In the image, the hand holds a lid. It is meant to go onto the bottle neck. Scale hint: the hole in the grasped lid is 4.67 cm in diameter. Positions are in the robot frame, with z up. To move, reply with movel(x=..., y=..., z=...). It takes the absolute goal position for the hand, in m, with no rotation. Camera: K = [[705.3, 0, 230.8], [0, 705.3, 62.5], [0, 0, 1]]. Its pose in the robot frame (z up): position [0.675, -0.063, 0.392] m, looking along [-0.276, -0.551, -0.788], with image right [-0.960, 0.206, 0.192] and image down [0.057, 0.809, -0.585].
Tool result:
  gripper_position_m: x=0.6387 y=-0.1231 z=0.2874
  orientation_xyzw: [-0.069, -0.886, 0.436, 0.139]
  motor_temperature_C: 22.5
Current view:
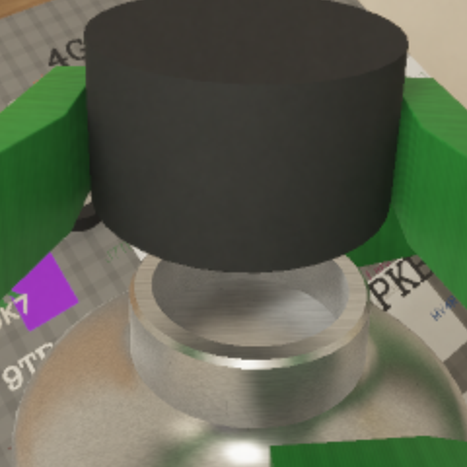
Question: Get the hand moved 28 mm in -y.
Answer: movel(x=0.6387, y=-0.1511, z=0.2874)
